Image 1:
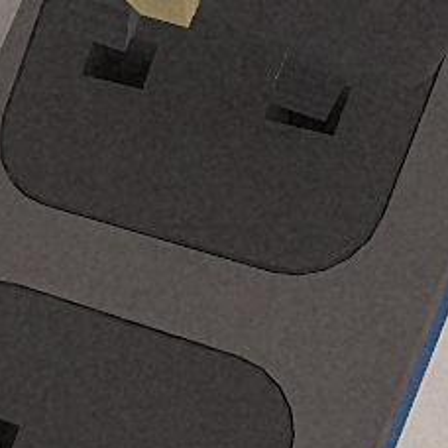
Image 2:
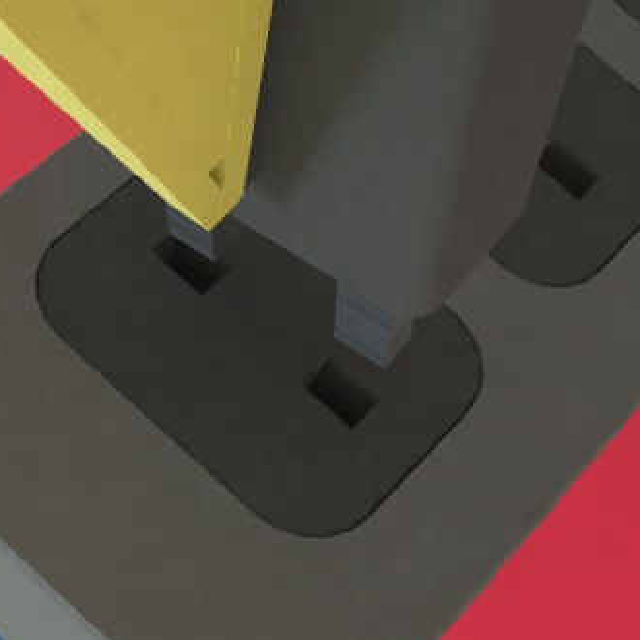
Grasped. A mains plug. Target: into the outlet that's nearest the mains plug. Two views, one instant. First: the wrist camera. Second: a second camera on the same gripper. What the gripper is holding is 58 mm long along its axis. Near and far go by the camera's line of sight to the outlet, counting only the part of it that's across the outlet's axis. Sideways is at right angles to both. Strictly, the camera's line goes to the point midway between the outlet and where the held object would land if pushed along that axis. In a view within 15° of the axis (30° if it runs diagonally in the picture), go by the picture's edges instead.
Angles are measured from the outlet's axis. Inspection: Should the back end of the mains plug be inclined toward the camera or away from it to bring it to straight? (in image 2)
The back end should be inclined 8° away from the camera.
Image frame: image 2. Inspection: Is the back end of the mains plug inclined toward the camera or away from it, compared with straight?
The back end is inclined 8° toward the camera.
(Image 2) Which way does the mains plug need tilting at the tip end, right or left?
Left
